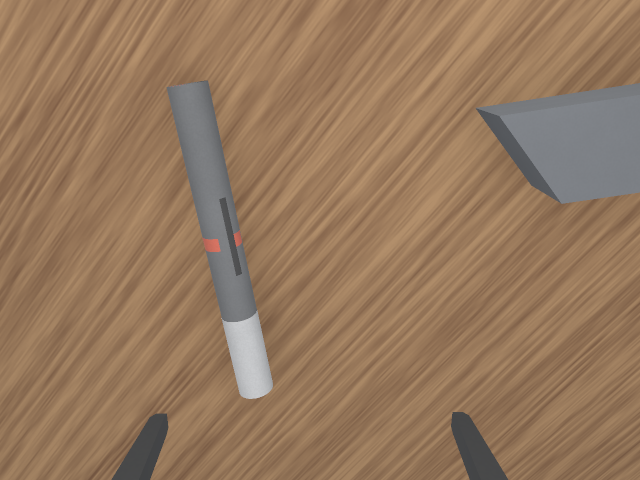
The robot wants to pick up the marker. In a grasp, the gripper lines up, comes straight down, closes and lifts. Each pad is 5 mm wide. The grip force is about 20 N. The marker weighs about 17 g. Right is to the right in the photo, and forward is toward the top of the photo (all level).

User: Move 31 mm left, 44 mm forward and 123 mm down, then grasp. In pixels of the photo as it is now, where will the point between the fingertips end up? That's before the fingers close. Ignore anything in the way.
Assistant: (234, 130)

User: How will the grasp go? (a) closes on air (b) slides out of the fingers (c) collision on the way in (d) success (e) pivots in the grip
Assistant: d

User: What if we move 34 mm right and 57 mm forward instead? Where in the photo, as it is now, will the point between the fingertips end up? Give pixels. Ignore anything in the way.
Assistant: (495, 156)

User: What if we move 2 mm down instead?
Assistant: (310, 412)

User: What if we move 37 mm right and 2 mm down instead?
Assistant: (480, 411)
